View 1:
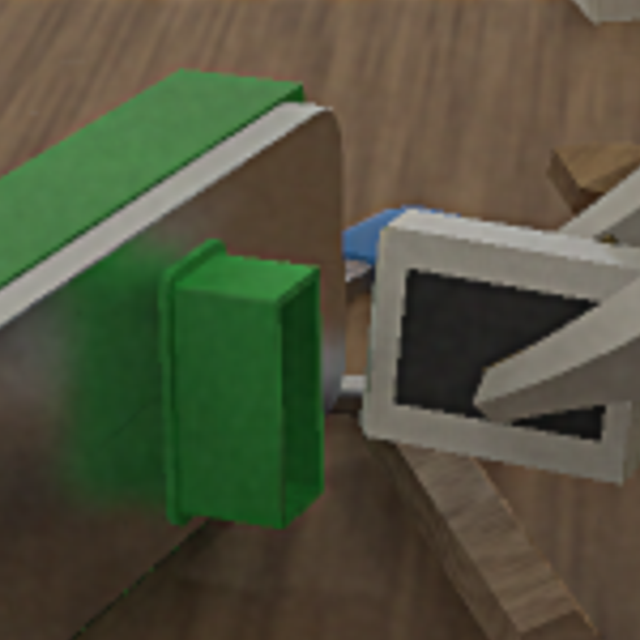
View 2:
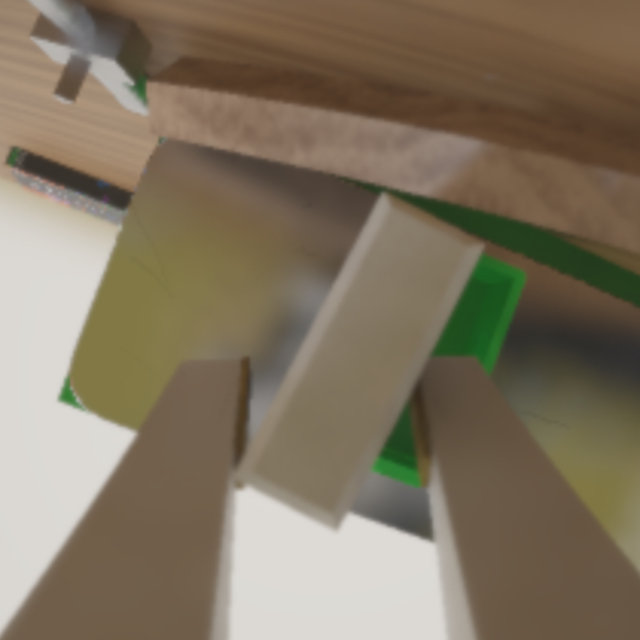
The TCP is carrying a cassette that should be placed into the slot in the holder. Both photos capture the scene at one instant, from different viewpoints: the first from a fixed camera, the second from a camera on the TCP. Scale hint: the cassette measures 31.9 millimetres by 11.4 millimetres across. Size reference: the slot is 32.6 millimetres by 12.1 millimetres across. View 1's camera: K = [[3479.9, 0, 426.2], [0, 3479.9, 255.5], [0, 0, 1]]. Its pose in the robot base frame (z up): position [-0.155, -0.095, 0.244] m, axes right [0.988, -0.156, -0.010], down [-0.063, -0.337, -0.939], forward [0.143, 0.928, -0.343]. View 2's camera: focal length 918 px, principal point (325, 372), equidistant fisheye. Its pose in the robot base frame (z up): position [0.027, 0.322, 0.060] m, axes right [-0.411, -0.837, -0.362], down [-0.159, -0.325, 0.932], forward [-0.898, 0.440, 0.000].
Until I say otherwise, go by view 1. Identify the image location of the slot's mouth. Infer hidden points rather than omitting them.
(300, 398)
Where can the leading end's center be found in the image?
(378, 320)
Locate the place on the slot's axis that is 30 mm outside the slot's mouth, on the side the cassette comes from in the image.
(493, 428)
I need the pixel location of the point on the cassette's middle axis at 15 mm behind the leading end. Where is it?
(476, 338)
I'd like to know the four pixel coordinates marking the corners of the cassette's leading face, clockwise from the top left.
(379, 231), (396, 218), (377, 406), (360, 422)
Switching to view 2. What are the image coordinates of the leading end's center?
(344, 386)
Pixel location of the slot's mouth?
(441, 364)
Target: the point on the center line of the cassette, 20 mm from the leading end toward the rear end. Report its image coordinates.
(351, 375)
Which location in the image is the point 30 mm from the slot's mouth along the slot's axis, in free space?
(496, 371)
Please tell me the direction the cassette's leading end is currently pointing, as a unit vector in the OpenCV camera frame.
[-0.02, 0.08, 1.00]
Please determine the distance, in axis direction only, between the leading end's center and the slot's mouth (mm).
6.6
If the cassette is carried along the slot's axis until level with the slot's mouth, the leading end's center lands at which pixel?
(339, 384)
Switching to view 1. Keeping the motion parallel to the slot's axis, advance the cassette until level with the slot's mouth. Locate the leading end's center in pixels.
(336, 314)
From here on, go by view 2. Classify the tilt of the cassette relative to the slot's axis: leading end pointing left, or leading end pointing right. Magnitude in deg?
4° right
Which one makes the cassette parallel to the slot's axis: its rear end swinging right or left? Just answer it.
Right
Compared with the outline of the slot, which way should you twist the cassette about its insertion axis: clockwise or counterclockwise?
Twist it counterclockwise.
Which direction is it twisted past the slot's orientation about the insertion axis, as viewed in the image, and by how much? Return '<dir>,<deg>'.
clockwise,6
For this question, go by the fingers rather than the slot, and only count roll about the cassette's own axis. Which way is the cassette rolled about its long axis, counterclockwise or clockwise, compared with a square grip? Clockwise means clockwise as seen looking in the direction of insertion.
Clockwise
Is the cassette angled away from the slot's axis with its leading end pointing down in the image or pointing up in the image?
Down
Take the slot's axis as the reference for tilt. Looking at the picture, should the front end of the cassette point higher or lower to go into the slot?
higher
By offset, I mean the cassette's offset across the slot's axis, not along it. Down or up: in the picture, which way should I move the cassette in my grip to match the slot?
up
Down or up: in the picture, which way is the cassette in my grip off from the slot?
down
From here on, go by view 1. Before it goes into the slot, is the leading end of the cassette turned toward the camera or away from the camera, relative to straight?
toward
